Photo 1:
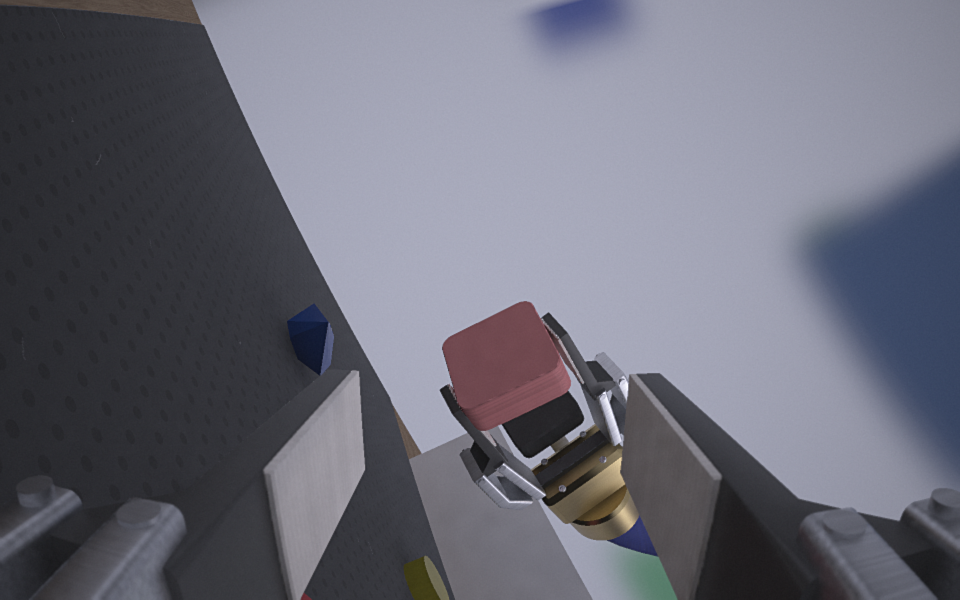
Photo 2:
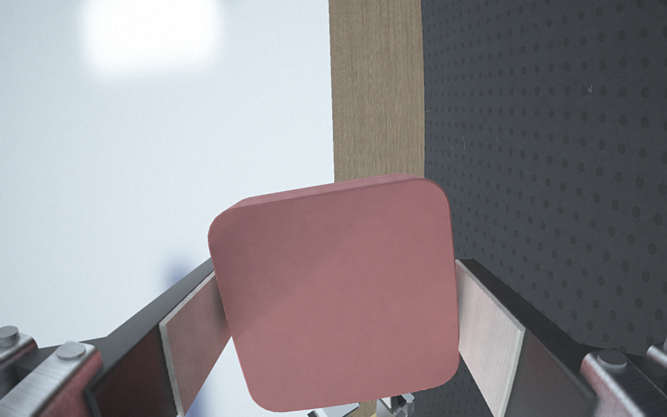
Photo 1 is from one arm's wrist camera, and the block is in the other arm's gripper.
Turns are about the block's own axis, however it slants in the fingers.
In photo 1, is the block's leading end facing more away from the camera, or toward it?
Toward
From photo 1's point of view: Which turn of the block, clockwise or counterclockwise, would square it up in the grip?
Counterclockwise
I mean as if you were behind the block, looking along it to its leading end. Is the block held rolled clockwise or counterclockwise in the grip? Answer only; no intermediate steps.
Counterclockwise
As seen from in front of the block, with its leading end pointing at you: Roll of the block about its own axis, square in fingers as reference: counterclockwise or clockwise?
Clockwise
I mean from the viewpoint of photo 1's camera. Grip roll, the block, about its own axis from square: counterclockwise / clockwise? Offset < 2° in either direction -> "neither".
Clockwise
